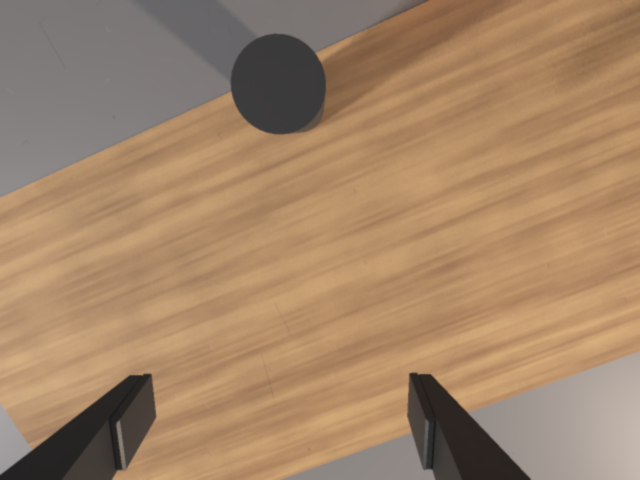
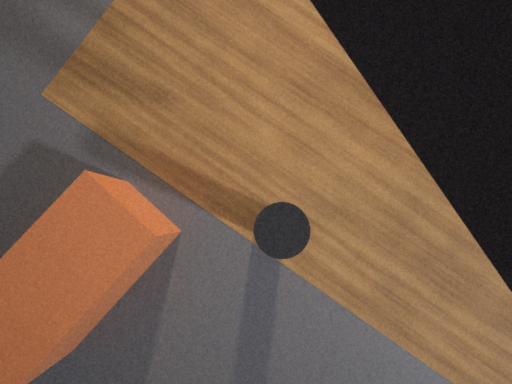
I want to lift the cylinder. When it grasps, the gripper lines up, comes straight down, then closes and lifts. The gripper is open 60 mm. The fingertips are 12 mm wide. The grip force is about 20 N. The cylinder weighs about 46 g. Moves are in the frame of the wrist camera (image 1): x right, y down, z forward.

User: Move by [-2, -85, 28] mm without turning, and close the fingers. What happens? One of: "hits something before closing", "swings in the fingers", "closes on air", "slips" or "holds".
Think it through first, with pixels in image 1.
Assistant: Open fingertips: [182, 80] and [382, 79]
Their height above the table: 90 mm
Way in: clear.
The fingers overlap it by 22 mm from their tips.
Width at the pads: 23 mm
Once gripped, the pads press on it head-on.
Weight: about 46 g
Center of mass: [292, 100], 4 mm horizontally from the middle of where it's gripped
The pads can hold that.
Answer: holds

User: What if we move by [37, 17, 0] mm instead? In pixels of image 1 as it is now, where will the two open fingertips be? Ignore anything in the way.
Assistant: [308, 465] and [562, 465]

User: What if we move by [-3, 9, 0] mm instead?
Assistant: [142, 434] and [395, 434]

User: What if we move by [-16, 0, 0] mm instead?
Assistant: [89, 394] and [342, 394]

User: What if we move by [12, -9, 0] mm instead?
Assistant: [206, 354] and [458, 353]

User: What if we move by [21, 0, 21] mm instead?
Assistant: [256, 368] and [466, 367]
